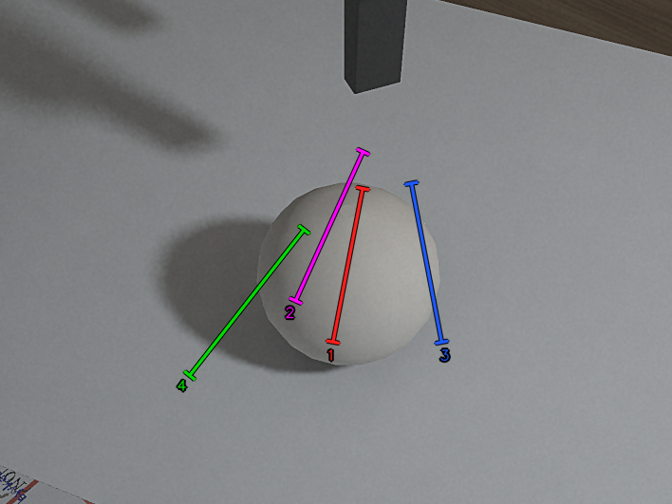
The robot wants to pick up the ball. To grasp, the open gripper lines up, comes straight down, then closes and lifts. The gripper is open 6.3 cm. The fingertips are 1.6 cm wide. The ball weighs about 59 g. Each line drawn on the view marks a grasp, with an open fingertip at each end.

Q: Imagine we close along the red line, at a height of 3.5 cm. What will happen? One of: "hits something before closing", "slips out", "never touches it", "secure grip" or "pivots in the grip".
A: secure grip
